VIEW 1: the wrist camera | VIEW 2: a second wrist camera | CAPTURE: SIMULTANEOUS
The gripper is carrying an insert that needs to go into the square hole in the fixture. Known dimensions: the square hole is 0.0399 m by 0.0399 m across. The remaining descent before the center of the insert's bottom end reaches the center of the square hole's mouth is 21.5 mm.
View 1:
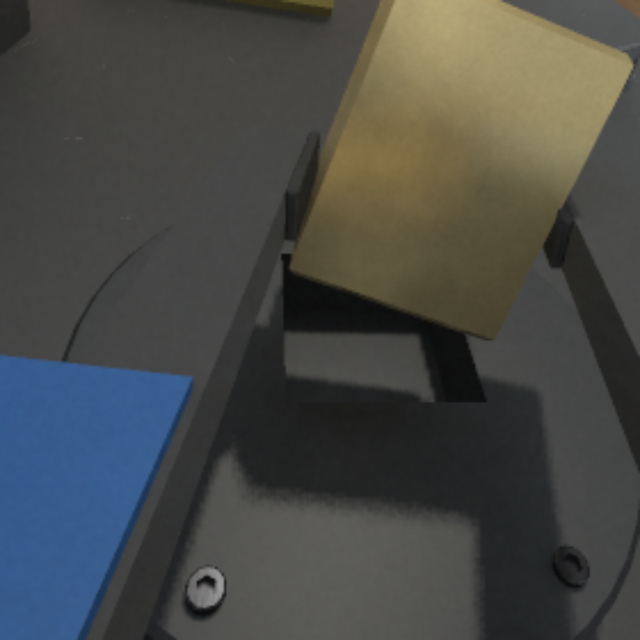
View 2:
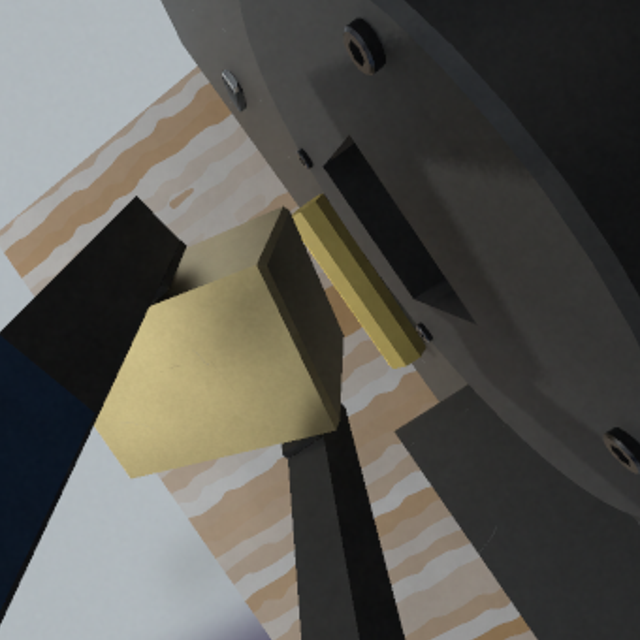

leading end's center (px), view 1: (385, 263)
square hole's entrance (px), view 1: (375, 321)
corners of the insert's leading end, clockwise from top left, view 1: (307, 203), (452, 255), (483, 340), (293, 274)
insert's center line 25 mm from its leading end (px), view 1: (437, 146)
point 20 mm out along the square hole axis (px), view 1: (394, 253)
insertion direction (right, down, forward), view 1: [-0.19, 0.81, 0.55]
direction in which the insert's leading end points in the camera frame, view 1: [-0.37, 0.90, 0.25]
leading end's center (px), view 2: (312, 307)
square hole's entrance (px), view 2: (387, 233)
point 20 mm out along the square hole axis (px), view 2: (308, 289)
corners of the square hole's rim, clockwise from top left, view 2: (349, 134), (477, 325), (413, 299), (322, 166)
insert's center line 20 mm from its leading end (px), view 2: (229, 335)
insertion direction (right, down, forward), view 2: [0.80, -0.57, -0.17]
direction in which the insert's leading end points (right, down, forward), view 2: [0.87, -0.30, -0.39]
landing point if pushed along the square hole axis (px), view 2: (401, 245)
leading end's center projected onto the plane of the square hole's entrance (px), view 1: (364, 337)
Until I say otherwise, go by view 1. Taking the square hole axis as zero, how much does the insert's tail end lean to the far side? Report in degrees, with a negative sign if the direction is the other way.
20
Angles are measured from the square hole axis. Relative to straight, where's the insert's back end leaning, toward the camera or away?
It's leaning away from the camera.
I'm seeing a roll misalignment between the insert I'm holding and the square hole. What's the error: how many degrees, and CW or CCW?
12° CW
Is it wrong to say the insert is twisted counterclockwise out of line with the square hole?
Yes
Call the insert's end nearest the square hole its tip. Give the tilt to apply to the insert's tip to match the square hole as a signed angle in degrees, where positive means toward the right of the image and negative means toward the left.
+7°
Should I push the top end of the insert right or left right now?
Left
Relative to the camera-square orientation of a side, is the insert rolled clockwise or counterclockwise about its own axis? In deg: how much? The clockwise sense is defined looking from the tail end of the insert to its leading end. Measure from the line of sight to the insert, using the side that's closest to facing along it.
13° counterclockwise
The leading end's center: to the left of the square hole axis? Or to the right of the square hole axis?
left
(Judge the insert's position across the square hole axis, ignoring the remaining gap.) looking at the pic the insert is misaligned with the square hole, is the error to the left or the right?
to the left
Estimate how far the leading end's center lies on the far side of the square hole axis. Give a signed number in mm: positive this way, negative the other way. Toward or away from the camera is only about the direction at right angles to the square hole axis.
-5.2
